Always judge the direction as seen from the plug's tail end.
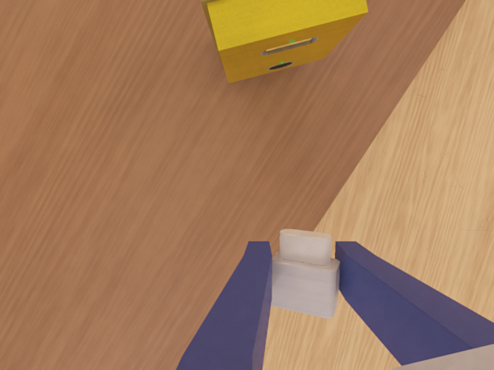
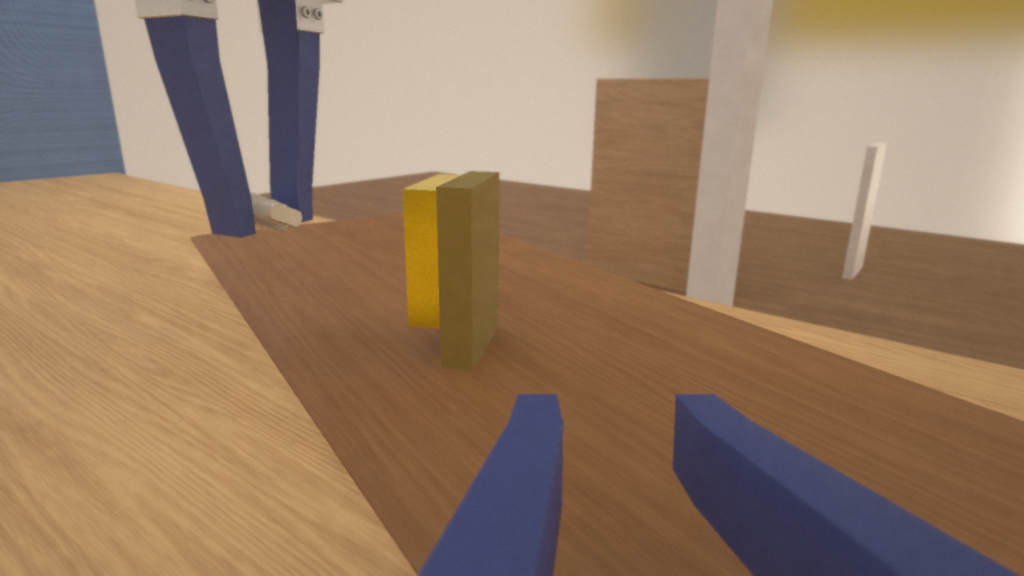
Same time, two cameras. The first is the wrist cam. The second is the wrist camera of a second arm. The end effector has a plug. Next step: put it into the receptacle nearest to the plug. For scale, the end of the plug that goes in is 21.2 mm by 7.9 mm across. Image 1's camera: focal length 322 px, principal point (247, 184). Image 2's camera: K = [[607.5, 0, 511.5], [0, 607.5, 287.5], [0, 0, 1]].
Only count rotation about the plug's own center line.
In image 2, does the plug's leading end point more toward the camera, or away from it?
Toward

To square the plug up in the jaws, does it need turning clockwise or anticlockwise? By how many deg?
24 degrees clockwise

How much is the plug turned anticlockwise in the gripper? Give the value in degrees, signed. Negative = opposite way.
24
